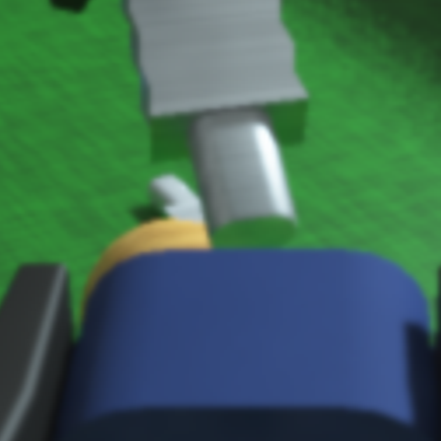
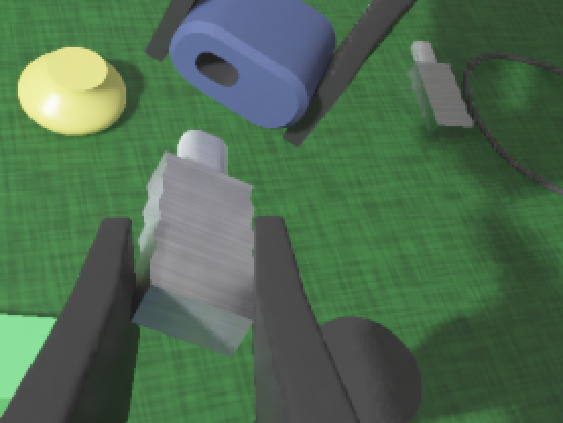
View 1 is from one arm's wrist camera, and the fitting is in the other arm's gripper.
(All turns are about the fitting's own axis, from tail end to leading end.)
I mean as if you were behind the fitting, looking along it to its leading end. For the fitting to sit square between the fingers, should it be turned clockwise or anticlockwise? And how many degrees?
25° anticlockwise

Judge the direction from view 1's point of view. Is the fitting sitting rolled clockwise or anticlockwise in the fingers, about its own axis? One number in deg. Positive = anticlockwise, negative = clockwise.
25

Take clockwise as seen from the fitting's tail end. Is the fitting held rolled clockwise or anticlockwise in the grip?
clockwise

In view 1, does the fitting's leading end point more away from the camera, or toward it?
toward

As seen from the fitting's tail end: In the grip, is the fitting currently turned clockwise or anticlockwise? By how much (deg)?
25° clockwise
